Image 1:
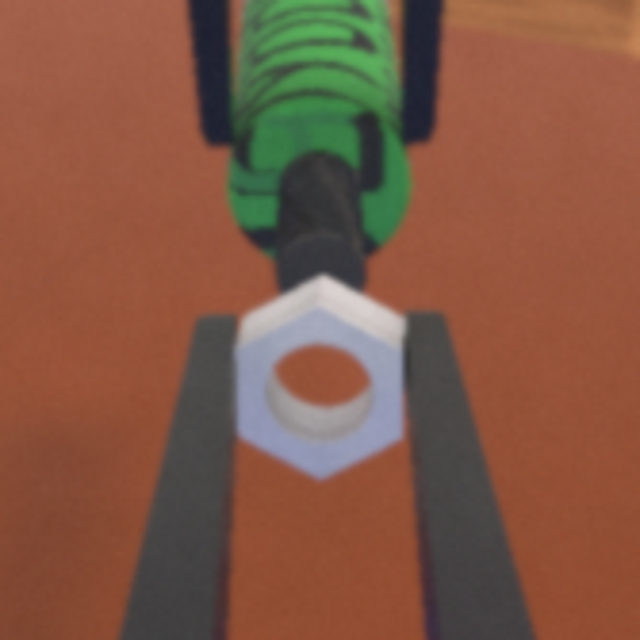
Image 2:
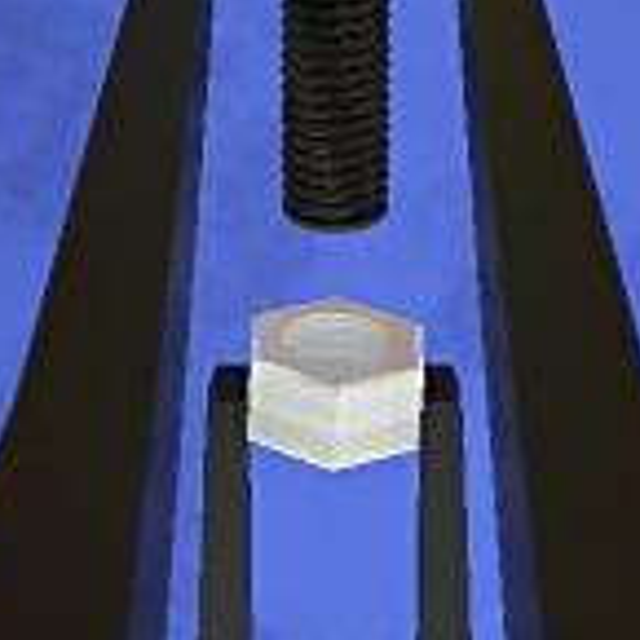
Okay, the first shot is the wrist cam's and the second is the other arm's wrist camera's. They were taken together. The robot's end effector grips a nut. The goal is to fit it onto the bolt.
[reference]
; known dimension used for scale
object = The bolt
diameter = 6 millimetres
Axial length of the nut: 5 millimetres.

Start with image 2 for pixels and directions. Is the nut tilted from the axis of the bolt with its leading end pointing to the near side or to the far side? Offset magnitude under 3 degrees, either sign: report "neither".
neither
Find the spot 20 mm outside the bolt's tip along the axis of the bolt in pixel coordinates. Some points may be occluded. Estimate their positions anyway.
(335, 526)
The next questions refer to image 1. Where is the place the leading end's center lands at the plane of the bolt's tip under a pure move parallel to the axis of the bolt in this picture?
(323, 303)
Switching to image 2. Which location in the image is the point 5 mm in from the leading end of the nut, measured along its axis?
(332, 417)
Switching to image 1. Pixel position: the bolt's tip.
(320, 276)
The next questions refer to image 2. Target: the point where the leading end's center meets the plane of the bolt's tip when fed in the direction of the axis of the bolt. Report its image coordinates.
(337, 196)
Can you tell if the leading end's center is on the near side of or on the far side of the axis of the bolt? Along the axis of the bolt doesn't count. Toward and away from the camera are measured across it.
far side
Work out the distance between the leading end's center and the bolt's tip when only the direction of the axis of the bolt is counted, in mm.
9.0
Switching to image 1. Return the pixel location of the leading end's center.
(324, 359)
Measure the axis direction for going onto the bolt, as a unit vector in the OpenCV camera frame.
[-0.01, -0.41, 0.91]
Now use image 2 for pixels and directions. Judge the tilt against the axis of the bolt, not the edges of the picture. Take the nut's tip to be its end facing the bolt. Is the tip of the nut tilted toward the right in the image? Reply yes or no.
yes
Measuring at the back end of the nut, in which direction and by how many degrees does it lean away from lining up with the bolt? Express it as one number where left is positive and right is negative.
+3.8°
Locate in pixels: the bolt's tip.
(335, 211)
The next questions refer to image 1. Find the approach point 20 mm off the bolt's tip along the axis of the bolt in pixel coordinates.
(323, 408)
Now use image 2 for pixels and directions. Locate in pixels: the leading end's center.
(337, 339)
